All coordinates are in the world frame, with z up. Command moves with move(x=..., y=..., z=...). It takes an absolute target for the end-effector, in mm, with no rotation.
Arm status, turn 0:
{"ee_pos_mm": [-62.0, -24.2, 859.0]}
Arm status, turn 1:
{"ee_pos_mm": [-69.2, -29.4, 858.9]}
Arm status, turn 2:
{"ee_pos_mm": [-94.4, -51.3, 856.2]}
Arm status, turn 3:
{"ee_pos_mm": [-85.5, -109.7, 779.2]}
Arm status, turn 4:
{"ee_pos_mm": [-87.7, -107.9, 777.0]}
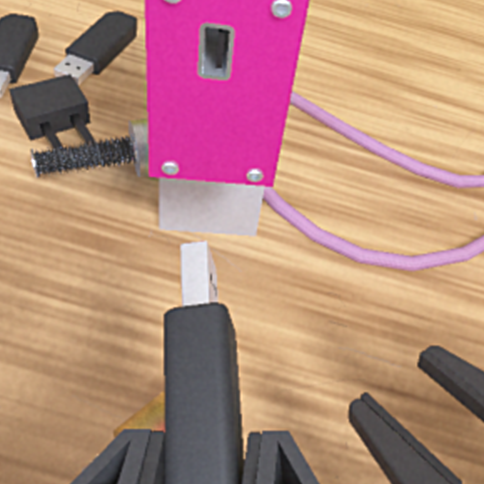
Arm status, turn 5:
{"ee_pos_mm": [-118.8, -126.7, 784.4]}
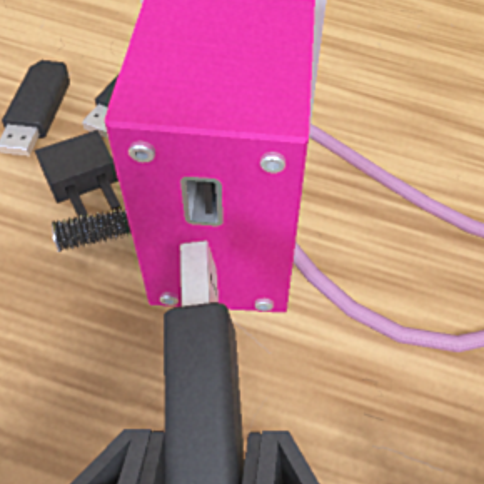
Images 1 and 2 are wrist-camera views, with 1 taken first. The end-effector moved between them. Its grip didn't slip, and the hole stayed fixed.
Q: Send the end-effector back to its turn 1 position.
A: move(x=-69.2, y=-29.4, z=858.9)
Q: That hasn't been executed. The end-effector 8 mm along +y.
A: move(x=-118.8, y=-118.7, z=784.4)
